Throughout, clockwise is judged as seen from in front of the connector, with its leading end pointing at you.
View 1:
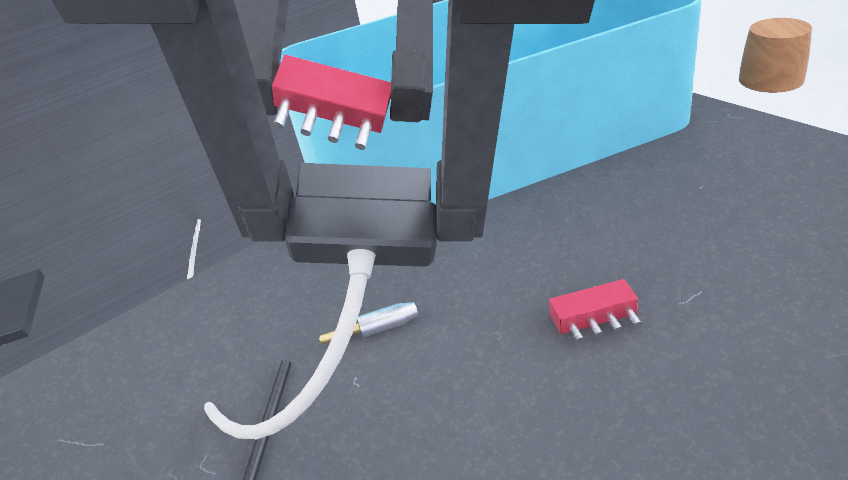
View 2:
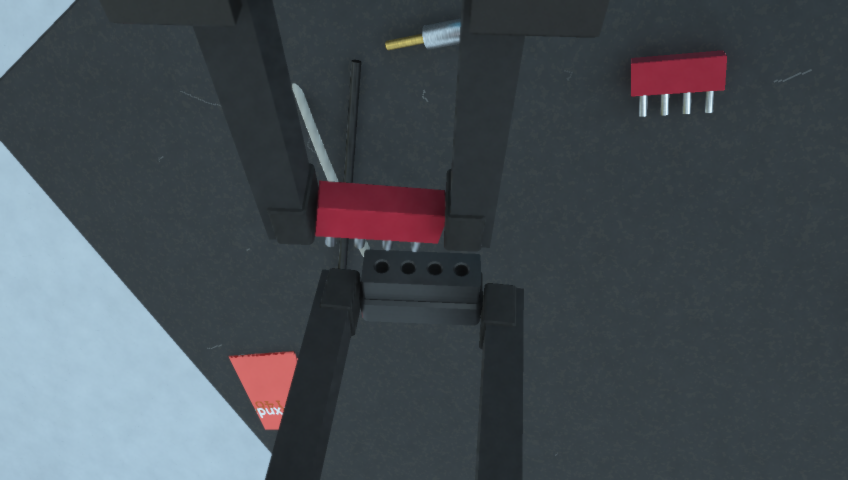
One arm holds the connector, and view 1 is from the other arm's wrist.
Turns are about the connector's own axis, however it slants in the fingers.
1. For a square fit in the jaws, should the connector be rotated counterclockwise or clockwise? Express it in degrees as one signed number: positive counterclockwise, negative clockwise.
6
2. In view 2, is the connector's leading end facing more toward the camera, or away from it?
away
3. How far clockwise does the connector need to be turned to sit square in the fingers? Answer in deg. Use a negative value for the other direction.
-6
